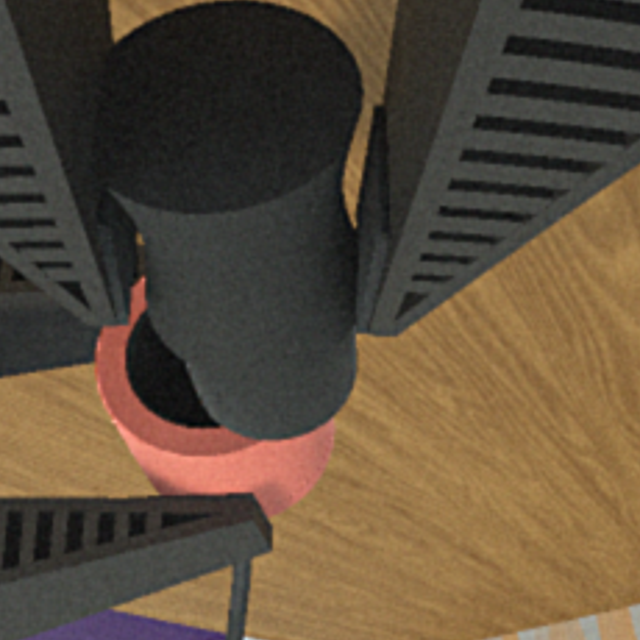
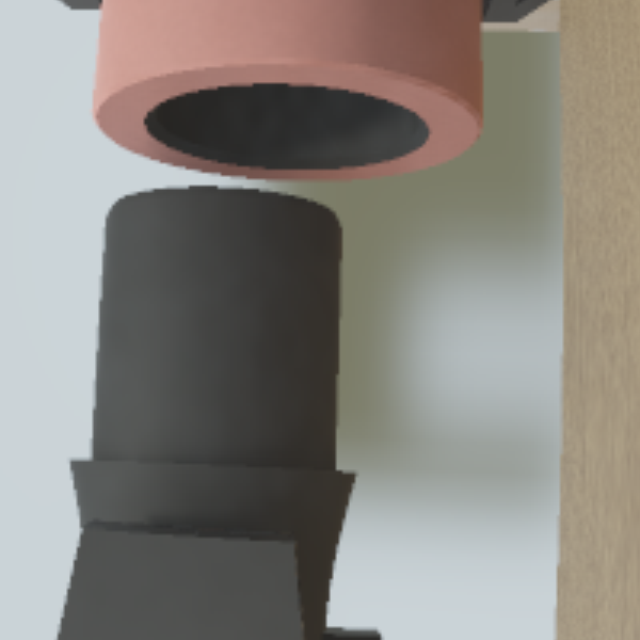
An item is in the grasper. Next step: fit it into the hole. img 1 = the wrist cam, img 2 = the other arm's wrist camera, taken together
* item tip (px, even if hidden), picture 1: (275, 368)
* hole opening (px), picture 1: (208, 350)
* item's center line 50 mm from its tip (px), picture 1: (225, 139)
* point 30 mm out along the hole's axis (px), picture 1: (170, 236)
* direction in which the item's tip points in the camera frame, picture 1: [0.11, 0.29, 0.95]
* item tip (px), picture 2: (224, 214)
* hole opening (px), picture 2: (286, 131)
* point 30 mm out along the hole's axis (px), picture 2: (274, 476)
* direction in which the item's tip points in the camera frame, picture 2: [0.03, -0.98, 0.21]
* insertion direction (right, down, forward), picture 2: [0.03, -0.98, 0.21]
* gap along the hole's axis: 5 mm
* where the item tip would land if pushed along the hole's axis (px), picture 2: (227, 162)
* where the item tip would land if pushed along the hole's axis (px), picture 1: (279, 385)
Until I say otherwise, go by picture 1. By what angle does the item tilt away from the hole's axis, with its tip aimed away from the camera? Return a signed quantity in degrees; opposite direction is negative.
0.0
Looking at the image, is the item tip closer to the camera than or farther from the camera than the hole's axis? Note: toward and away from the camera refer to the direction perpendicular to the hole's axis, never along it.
closer
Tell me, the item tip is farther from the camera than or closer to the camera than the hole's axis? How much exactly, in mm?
closer, 9 mm
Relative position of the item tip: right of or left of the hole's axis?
right
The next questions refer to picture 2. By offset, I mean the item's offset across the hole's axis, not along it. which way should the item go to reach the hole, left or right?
right
